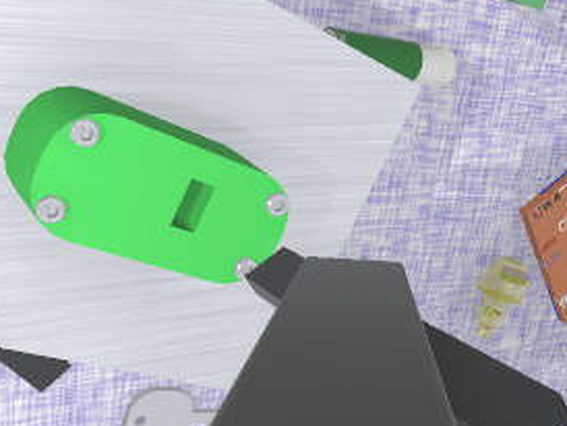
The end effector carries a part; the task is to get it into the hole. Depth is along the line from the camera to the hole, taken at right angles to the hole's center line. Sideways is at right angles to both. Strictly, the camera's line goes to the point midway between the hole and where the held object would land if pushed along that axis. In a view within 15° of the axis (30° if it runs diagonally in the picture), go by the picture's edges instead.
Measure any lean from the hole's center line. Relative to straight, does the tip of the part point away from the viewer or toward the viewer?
away
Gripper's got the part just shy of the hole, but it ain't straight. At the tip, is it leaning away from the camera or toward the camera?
Away
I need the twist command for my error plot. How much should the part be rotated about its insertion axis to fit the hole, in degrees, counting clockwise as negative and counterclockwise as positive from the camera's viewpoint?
34.1°
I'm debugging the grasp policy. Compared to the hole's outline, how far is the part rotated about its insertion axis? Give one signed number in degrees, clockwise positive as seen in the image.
34.1°
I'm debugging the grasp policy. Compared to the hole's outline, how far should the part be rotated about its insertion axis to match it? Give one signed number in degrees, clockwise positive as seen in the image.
-34.1°
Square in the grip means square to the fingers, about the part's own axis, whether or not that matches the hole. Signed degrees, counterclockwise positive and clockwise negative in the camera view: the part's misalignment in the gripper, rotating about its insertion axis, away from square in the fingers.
26.4°
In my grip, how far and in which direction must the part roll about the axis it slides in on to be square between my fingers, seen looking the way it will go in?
26.4° clockwise
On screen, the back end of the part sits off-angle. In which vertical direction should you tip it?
Down
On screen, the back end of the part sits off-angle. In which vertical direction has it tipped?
Up
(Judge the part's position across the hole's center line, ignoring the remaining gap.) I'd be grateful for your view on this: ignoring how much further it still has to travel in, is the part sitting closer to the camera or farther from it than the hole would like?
farther
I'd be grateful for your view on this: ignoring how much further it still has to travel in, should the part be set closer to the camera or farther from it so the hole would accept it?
closer
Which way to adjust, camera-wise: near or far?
Near.
